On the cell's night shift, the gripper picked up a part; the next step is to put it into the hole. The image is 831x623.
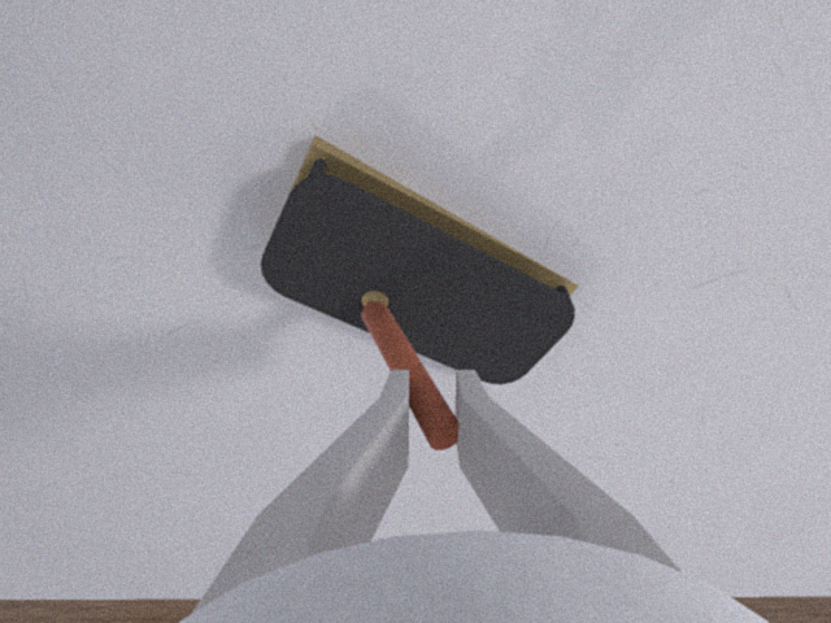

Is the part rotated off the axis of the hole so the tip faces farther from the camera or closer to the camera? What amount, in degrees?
6.0° farther
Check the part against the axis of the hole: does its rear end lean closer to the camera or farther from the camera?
Closer
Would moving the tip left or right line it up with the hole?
Right
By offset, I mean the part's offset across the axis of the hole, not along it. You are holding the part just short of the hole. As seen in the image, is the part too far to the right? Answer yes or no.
No
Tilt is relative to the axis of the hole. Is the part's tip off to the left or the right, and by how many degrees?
The left, 21.0°
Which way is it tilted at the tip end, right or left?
left
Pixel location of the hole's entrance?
(375, 303)
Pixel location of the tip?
(370, 304)
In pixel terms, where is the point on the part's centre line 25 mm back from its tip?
(390, 340)
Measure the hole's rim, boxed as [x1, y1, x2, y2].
[361, 292, 388, 314]
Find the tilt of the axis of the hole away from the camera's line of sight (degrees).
36.3
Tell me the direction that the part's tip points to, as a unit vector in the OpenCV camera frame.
[-0.37, -0.52, 0.77]
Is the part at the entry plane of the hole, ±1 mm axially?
Yes
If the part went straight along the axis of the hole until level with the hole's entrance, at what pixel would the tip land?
(370, 303)
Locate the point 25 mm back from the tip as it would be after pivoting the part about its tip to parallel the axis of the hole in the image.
(364, 346)
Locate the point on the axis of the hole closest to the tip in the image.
(374, 304)
